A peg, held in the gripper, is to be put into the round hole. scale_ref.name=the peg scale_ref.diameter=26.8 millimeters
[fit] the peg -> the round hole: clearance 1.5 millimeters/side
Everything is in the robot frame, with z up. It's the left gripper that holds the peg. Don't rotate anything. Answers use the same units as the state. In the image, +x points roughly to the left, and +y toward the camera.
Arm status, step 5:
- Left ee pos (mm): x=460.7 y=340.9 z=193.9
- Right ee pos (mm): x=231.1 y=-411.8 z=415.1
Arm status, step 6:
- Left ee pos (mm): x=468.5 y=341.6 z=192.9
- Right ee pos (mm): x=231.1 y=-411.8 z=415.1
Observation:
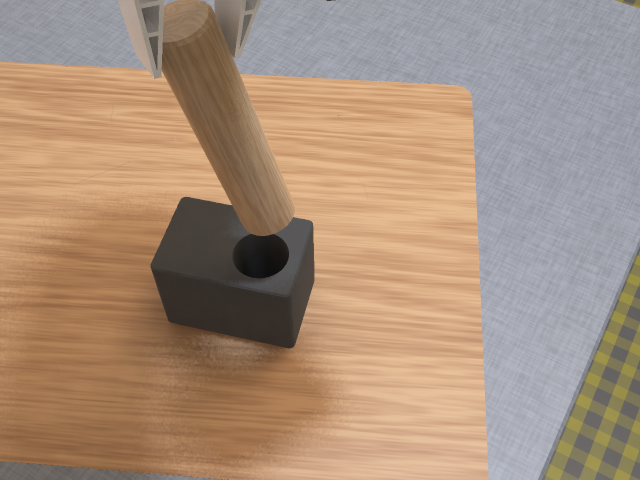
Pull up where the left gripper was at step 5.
x=460.7 y=340.9 z=193.9
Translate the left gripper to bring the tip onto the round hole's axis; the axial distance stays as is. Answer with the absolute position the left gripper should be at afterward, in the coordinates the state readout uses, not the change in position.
x=475.3 y=337.0 z=192.9
